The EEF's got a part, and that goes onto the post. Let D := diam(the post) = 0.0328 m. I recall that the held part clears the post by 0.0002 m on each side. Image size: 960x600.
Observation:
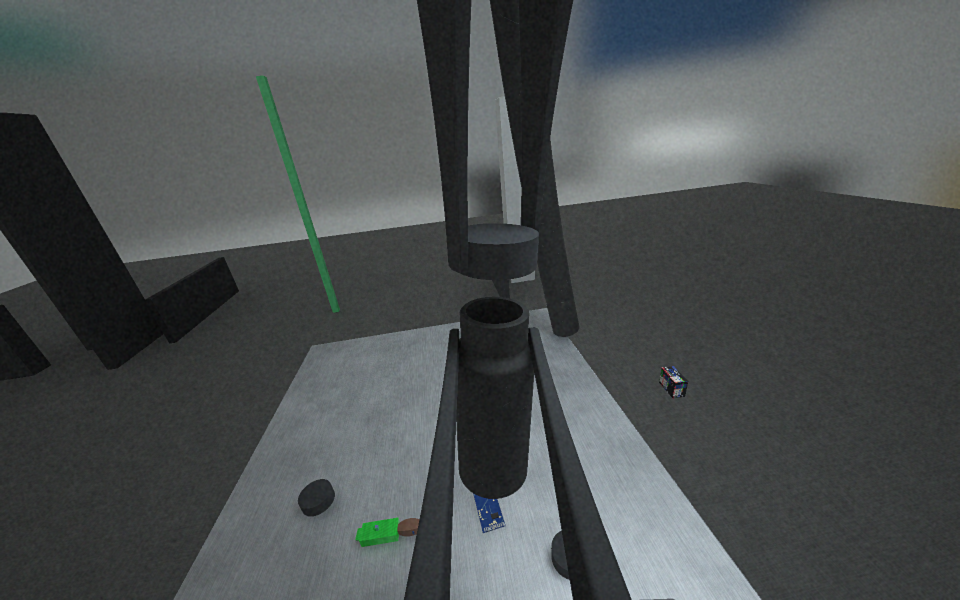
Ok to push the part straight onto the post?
Yes. It's lined up and straight, so push it straight on.
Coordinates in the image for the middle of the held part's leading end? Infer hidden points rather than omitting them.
(494, 265)
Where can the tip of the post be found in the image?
(494, 310)
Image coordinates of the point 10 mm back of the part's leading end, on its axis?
(495, 243)
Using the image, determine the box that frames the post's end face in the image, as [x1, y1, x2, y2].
[461, 296, 527, 326]
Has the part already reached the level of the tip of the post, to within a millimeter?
No
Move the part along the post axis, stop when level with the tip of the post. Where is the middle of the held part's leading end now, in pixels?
(494, 310)
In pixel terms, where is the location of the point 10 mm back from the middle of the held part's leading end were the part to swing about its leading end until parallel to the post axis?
(495, 243)
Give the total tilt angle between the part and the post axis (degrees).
0
